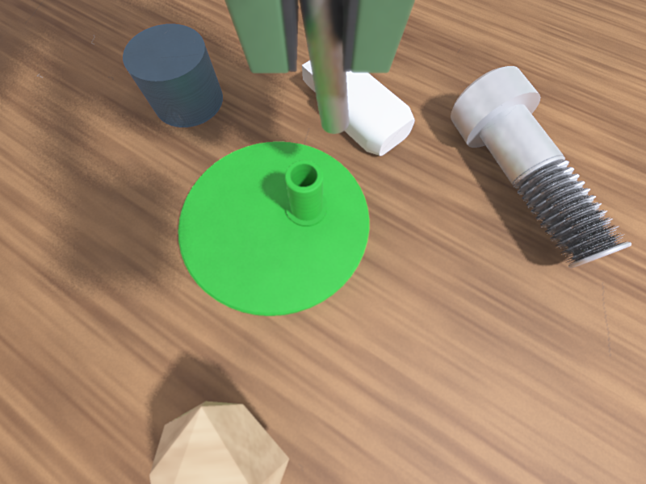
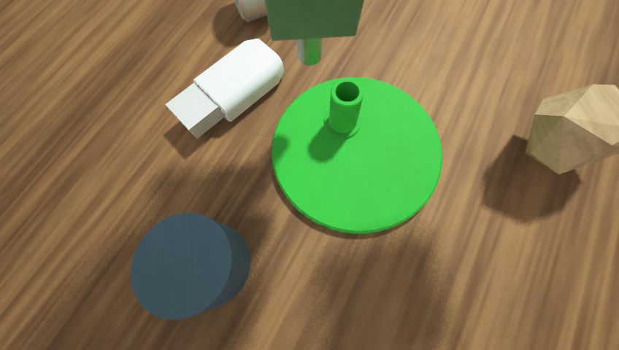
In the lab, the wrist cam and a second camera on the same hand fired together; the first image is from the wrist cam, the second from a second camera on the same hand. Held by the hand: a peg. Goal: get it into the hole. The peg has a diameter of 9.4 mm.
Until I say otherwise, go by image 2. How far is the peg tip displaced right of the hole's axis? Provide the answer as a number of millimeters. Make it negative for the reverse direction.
-15.3

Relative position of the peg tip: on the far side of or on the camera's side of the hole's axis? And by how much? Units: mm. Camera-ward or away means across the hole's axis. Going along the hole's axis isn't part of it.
8.8 mm to the far side

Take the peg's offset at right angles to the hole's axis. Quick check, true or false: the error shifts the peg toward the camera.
False
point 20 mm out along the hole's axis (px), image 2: [352, 55]
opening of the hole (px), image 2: [347, 91]
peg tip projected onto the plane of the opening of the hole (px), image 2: [310, 72]
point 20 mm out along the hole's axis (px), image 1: [300, 136]

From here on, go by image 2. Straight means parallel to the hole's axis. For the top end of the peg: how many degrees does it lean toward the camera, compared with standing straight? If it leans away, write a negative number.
+7°
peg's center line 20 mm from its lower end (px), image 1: [329, 70]
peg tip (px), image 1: [335, 122]
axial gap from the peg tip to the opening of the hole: 10.4 mm
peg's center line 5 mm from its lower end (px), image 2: [309, 46]
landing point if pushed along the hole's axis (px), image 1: [333, 142]
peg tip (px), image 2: [309, 54]
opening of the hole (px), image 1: [303, 175]

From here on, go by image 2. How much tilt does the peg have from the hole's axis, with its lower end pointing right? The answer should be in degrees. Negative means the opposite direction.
-1

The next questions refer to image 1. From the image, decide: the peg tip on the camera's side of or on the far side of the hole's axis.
far side

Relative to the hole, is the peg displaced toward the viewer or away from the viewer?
Away from the viewer
